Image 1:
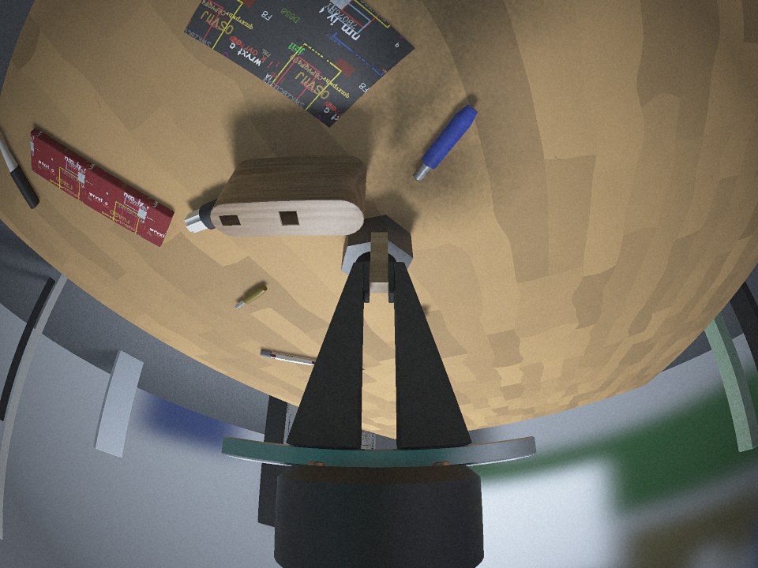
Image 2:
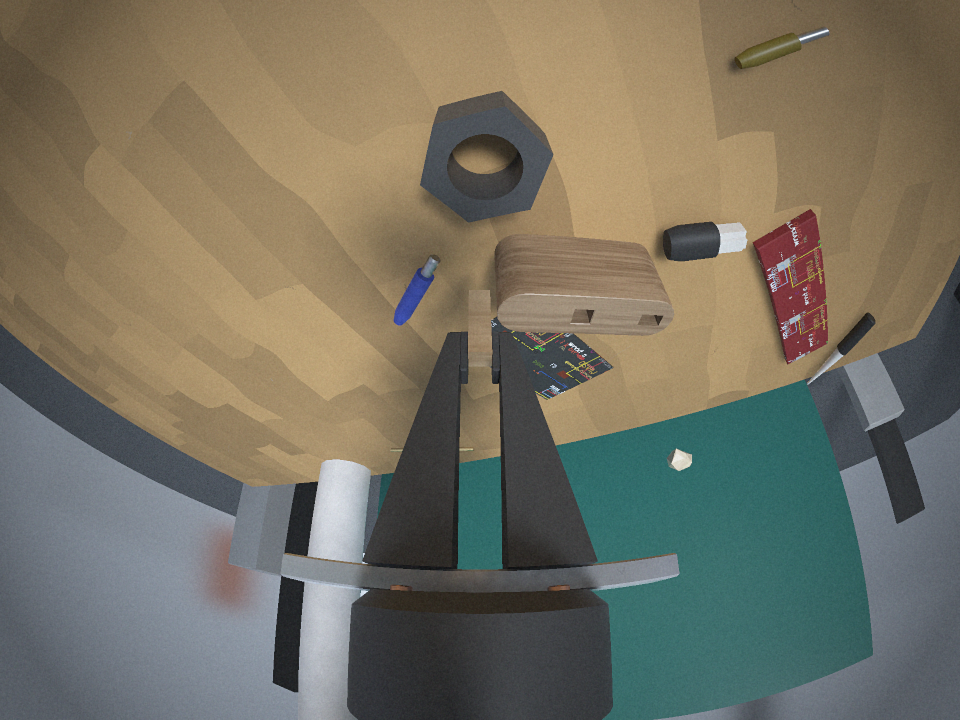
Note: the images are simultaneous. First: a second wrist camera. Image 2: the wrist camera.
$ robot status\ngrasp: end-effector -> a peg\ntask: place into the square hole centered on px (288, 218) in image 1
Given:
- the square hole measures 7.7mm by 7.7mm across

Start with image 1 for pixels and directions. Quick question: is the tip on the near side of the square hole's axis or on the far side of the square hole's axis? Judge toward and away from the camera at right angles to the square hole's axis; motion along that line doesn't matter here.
Far side

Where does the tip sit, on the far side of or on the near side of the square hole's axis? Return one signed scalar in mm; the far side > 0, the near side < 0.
3.0

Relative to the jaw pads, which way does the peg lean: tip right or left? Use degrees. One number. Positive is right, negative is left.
1
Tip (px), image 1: (379, 238)
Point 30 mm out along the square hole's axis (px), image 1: (274, 271)
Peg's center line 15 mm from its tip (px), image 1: (379, 263)
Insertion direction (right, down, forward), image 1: [0.00, -0.81, 0.59]
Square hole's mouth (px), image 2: (582, 317)
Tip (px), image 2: (479, 297)
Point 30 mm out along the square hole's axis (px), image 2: (596, 382)
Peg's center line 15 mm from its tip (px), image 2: (479, 329)
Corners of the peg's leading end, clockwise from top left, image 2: (468, 290), (489, 289), (489, 304), (469, 304)
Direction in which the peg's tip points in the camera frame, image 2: [-0.01, -0.80, 0.60]
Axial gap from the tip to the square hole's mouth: 1.7 mm
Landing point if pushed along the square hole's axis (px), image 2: (479, 294)
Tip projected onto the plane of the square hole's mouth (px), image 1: (379, 235)
